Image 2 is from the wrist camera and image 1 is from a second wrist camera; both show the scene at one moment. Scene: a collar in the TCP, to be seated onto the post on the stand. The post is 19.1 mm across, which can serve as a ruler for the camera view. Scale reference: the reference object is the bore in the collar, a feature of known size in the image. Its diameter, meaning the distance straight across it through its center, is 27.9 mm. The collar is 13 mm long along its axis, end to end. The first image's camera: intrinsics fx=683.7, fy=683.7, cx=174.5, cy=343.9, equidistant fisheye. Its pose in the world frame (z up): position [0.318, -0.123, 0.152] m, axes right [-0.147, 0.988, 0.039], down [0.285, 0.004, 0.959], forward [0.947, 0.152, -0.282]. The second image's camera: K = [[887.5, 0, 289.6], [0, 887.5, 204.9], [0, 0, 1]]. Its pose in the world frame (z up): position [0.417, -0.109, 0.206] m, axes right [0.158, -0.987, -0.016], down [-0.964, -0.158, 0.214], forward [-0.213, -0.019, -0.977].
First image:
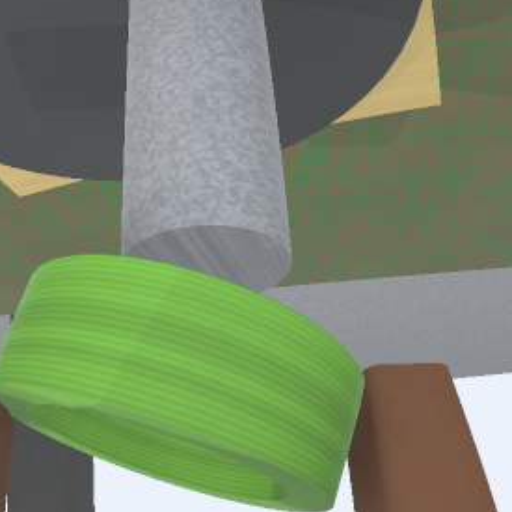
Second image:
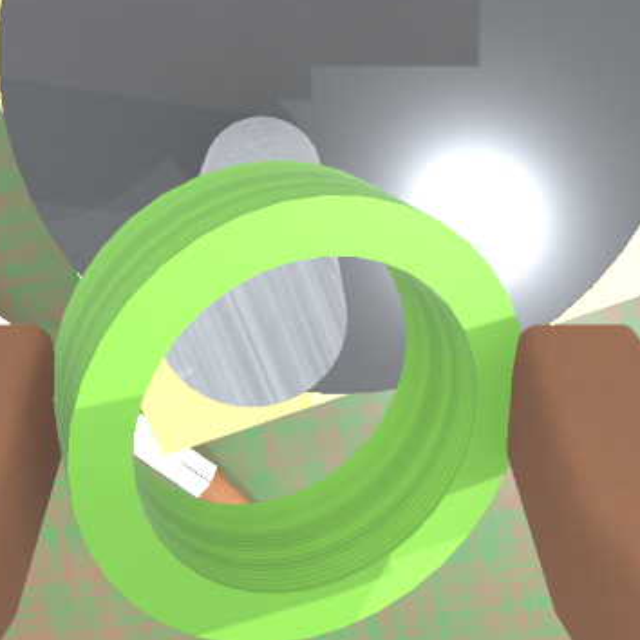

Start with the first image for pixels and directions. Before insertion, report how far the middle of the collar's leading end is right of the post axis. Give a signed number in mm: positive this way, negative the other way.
-1.6

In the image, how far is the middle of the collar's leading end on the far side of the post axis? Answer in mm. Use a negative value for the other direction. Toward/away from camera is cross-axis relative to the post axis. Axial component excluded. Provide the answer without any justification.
-0.2

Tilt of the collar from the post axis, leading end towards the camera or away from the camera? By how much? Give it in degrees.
Towards, 1°

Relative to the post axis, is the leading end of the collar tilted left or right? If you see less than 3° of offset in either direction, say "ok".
Right

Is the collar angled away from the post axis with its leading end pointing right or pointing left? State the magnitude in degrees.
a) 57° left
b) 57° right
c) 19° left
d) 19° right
d
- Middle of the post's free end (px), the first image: (206, 268)
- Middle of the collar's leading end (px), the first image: (194, 343)
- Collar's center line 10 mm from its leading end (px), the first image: (164, 431)
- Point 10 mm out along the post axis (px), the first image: (209, 352)
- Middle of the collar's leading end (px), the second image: (265, 363)
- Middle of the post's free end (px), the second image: (250, 320)
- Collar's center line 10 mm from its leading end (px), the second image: (304, 415)
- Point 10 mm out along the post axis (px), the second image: (246, 366)
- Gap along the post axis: 9.0 mm
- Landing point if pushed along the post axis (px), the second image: (266, 322)
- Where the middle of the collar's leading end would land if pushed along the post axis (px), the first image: (192, 267)
